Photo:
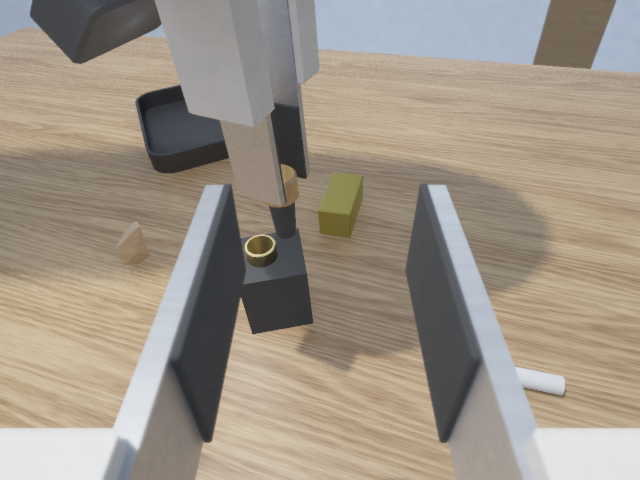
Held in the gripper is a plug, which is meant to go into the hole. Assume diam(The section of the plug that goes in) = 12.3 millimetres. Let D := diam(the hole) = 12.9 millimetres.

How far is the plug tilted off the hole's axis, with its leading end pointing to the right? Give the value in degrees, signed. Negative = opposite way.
0
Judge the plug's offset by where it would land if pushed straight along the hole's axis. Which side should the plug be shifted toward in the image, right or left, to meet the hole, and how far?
Left, 14.0 mm
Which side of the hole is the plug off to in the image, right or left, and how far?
Right, 14.0 mm
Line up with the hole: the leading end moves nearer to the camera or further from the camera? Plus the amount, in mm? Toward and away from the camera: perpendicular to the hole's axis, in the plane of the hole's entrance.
nearer, 4.1 mm
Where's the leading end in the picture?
(286, 231)
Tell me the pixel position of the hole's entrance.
(259, 245)
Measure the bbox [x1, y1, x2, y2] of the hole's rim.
[246, 235, 272, 254]
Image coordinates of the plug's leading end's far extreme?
(284, 224)
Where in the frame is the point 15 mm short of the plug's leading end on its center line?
(282, 208)
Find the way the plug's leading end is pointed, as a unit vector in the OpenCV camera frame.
[0.05, 0.73, 0.68]
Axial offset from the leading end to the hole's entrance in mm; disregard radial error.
1.7 mm
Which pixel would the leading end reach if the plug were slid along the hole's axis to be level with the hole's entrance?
(286, 234)
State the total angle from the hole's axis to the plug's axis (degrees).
0°
